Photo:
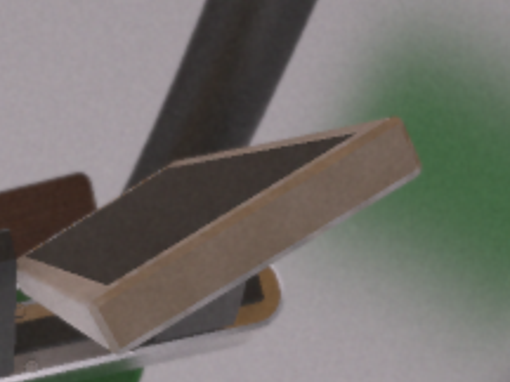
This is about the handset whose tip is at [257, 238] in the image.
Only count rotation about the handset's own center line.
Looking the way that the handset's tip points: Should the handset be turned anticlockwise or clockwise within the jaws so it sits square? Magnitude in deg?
Anticlockwise, 19 degrees

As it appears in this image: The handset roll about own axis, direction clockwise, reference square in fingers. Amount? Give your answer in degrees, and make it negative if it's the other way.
-19

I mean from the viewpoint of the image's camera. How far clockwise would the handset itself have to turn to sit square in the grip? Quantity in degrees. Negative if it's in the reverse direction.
19

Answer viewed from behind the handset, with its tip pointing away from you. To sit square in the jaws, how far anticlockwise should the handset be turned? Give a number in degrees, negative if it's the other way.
19
